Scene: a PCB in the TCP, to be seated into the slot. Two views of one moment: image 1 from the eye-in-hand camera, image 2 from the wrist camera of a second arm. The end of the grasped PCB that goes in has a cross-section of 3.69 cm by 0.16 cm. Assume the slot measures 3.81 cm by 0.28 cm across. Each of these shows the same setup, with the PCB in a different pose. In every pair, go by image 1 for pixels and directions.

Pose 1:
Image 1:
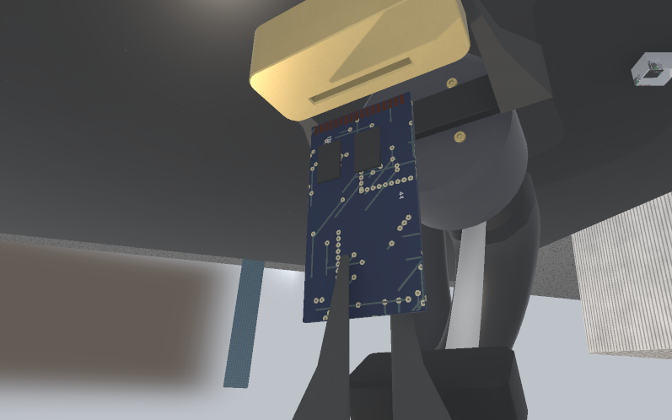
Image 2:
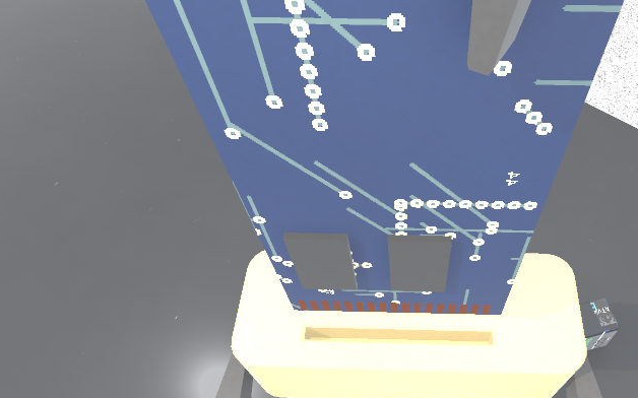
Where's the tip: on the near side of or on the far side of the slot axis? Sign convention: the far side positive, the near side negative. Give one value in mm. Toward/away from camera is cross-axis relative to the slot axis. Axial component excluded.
0
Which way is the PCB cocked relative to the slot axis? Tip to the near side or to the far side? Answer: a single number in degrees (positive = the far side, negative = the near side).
0
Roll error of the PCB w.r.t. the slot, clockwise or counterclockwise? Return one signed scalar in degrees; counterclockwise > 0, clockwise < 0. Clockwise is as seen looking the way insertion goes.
0
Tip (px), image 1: [358, 111]
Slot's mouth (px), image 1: [358, 82]
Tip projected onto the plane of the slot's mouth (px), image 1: [358, 83]
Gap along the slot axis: 12 mm

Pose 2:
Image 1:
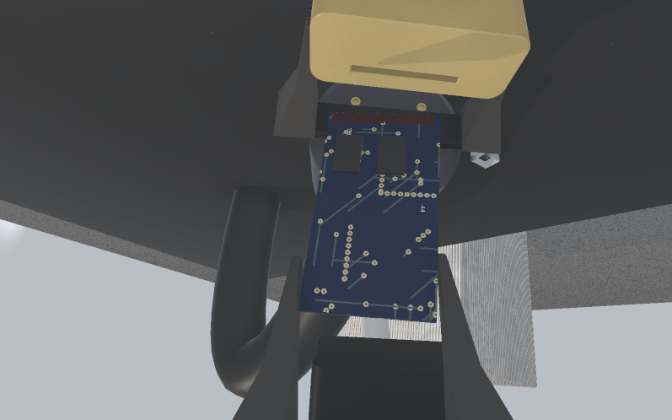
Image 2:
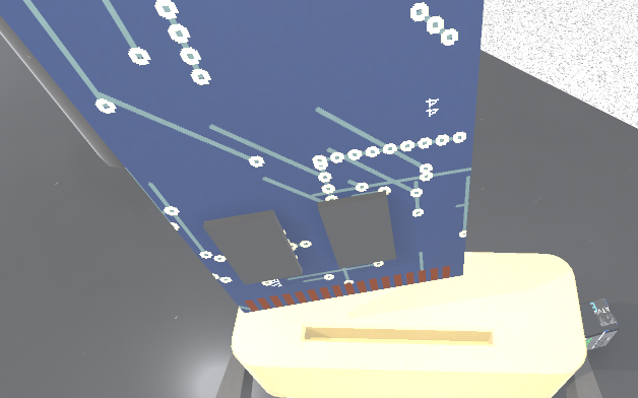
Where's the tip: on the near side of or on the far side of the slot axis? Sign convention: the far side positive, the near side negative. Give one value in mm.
-1
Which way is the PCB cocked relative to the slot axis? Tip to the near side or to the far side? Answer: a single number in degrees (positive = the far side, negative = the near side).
1
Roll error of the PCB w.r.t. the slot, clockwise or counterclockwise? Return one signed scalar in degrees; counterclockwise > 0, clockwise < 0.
11
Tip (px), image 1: [384, 115]
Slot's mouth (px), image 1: [405, 75]
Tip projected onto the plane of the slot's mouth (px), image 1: [385, 73]
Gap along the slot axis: 18 mm
